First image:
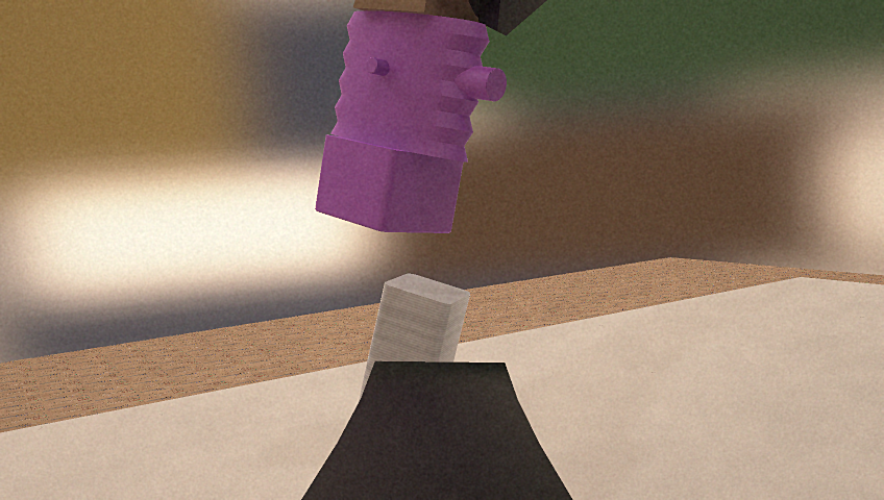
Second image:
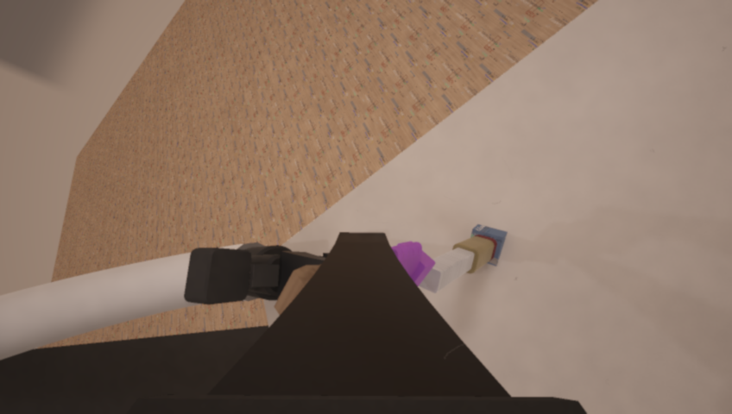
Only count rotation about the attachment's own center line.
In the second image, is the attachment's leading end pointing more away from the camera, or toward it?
away
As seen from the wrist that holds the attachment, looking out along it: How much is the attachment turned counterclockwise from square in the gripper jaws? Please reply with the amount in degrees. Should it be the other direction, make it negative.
-23
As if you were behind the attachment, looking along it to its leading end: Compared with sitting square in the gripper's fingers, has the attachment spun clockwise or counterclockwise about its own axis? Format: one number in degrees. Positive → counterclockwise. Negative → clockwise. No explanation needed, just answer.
-23
